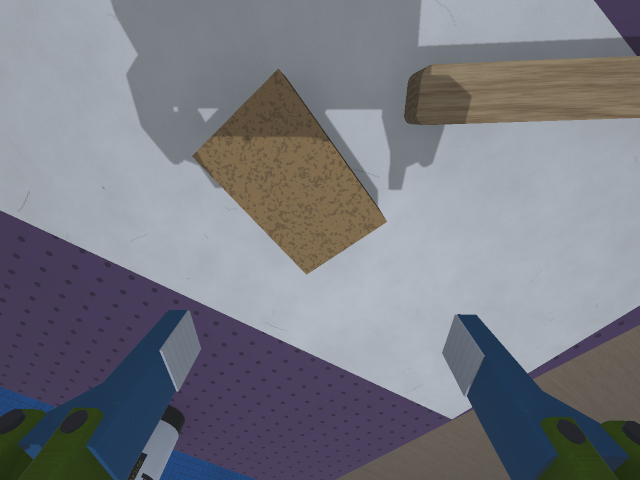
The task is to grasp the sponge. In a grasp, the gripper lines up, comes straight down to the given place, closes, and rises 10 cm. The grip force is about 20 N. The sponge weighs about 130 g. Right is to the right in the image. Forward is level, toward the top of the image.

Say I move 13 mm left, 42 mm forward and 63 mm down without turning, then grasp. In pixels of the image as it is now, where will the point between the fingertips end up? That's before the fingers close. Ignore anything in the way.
(298, 184)

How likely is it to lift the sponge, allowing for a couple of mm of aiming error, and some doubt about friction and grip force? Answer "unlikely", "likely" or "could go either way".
unlikely

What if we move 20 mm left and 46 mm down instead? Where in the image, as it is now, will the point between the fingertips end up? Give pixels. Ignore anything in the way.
(287, 266)

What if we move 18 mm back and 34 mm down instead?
(321, 307)
